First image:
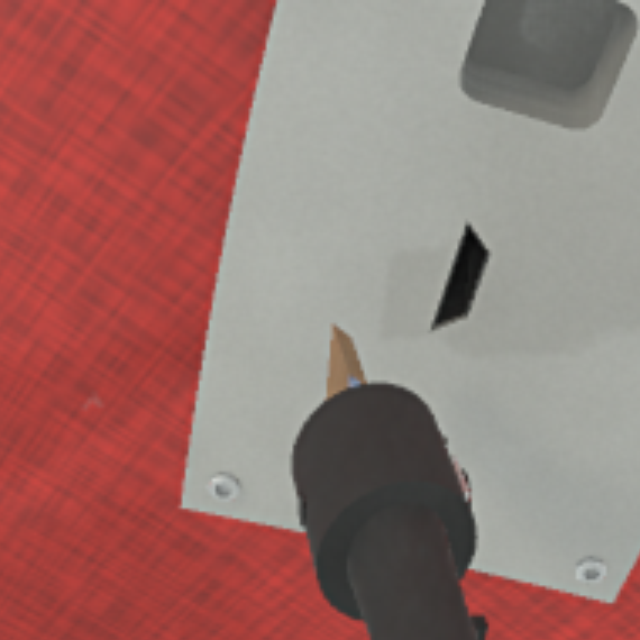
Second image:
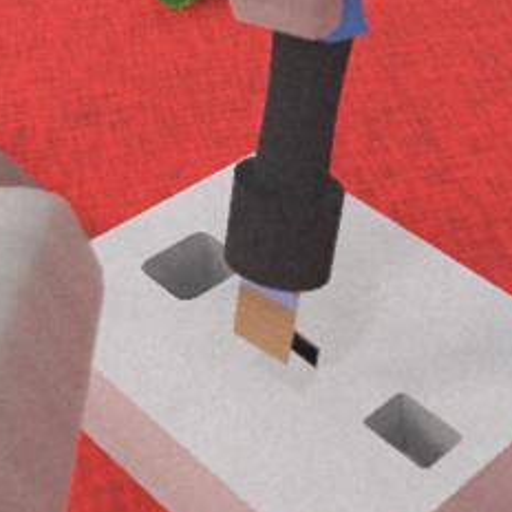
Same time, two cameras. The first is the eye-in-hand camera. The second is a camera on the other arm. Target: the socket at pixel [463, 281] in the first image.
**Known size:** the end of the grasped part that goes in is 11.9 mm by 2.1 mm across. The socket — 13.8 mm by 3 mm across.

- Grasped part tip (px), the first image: [337, 366]
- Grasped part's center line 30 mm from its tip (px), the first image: [396, 555]
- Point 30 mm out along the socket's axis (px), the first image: [453, 426]
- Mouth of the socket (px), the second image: [295, 341]
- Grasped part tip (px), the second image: [264, 346]
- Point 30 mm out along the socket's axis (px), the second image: [279, 210]
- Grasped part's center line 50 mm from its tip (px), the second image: [309, 56]
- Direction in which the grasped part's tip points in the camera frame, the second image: [-0.22, 0.87, 0.45]
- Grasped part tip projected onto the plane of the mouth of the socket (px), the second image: [272, 399]
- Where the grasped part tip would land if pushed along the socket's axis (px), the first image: [350, 311]

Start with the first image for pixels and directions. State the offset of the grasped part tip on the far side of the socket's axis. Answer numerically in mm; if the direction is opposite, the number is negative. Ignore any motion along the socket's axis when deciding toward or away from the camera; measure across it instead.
+6

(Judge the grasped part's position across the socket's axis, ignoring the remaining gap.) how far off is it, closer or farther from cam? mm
farther, 6 mm

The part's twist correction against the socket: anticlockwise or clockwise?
The twist correction is clockwise.

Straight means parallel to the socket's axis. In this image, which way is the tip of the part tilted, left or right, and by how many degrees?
Left, 17 degrees

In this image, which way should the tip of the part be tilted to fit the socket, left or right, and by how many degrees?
Right, 17 degrees

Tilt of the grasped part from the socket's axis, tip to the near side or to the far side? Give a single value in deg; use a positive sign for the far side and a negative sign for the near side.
-2

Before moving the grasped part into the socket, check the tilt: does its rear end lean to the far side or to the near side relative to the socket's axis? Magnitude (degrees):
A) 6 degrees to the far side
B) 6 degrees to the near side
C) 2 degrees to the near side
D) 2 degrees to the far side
D

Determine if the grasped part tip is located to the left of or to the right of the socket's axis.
Left

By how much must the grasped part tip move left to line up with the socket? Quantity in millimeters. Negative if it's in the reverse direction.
-12

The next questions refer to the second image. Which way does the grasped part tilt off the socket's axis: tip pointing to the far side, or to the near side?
Near side
